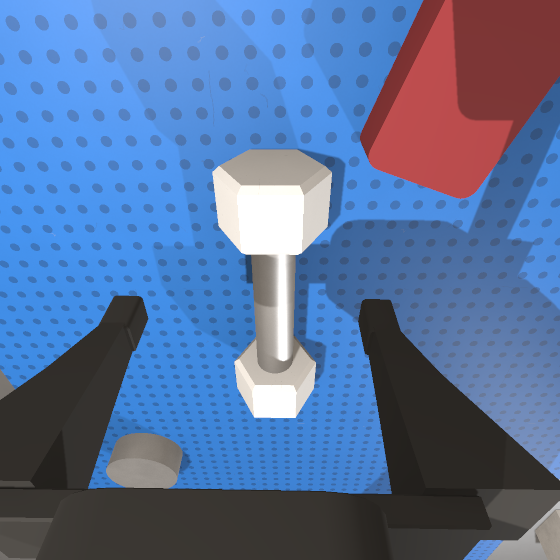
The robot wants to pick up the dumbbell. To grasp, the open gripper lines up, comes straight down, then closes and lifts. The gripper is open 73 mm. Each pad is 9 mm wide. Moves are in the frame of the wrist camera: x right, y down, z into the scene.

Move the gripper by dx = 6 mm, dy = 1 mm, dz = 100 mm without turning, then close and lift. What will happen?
It's held firmly, and lifts cleanly.
